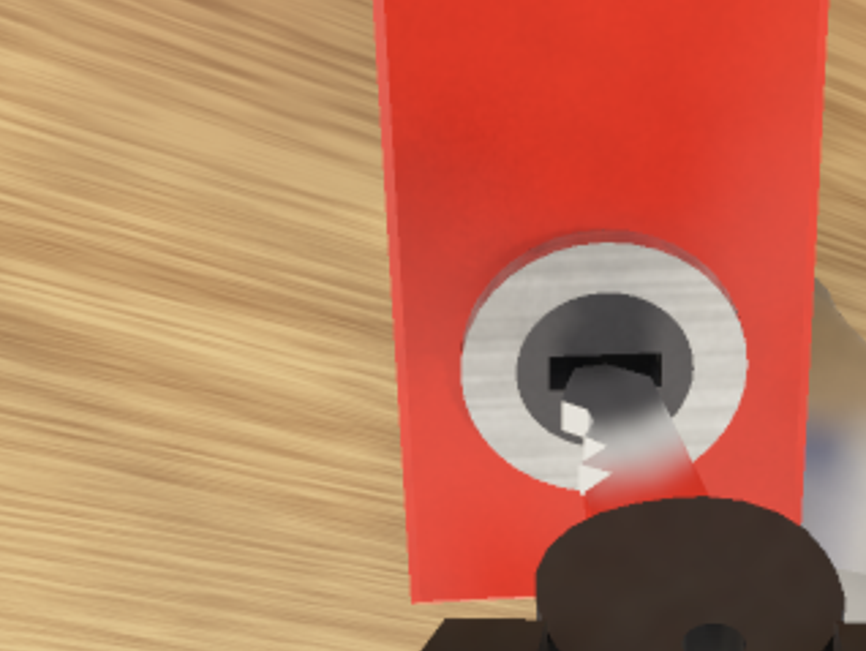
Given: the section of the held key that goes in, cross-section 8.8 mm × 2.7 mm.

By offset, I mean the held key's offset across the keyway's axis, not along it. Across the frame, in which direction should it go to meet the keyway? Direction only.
right
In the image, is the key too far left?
Yes
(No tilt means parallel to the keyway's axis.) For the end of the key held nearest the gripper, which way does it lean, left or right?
right
